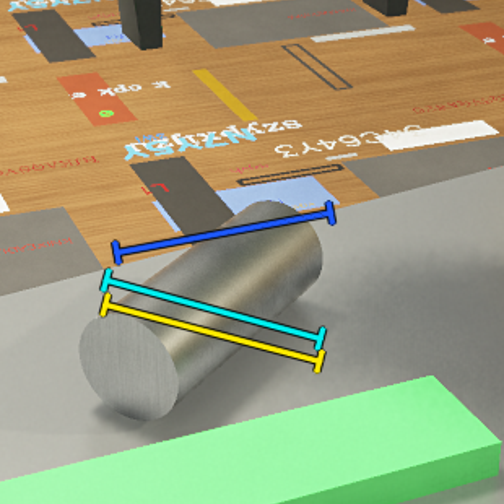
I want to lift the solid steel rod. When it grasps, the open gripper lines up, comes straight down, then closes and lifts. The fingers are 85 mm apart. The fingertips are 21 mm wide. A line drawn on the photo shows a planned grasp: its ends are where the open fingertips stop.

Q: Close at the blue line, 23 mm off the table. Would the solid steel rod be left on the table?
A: Yes
